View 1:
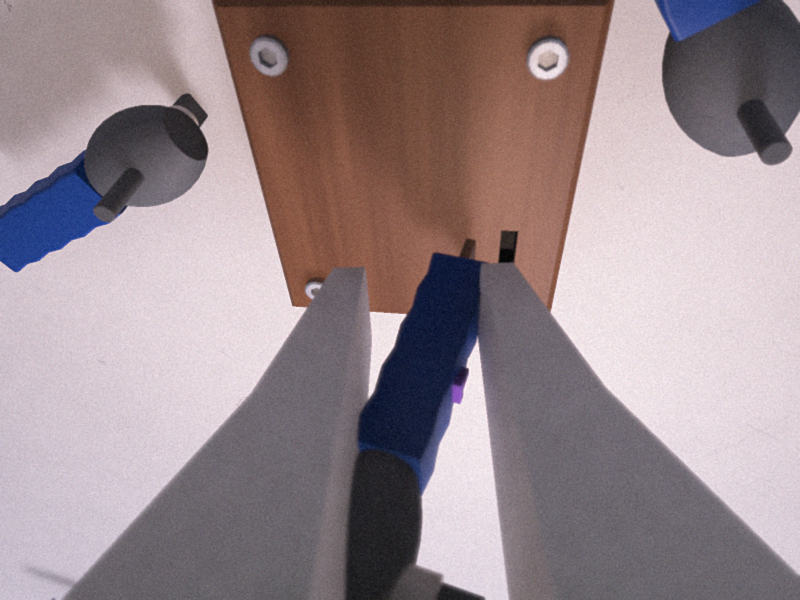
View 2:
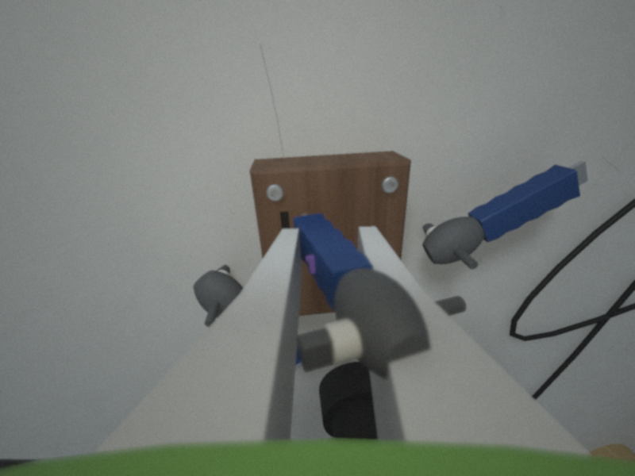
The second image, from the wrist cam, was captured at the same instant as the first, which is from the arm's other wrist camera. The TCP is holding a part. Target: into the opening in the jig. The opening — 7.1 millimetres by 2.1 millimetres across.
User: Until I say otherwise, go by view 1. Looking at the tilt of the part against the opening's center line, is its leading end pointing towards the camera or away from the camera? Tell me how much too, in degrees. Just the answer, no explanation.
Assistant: towards, 1°

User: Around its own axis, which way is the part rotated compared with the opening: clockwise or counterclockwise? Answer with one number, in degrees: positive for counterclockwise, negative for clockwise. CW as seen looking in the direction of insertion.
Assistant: 0
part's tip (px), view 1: (470, 256)
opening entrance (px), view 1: (507, 252)
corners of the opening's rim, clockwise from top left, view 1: (501, 230), (518, 231), (513, 272), (497, 271)
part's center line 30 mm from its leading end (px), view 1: (392, 458)
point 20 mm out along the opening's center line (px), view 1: (506, 374)
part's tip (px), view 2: (304, 225)
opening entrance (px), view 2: (285, 224)
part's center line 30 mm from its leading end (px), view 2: (350, 285)
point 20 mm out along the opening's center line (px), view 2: (285, 263)
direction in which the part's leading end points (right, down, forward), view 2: [-0.30, -0.40, 0.87]
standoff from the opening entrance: 1.3 mm
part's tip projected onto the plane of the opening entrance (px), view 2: (303, 223)
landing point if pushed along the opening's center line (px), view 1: (471, 250)
